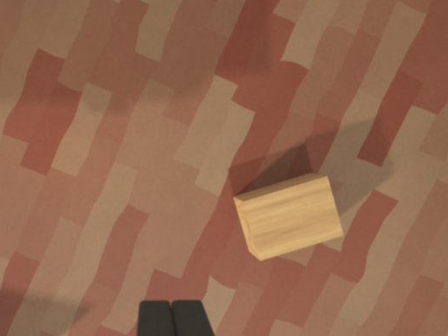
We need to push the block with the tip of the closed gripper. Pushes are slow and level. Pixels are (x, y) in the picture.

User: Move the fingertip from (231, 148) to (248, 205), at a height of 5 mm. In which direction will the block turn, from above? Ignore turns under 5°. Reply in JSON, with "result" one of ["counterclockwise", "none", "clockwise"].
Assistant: {"result": "counterclockwise"}
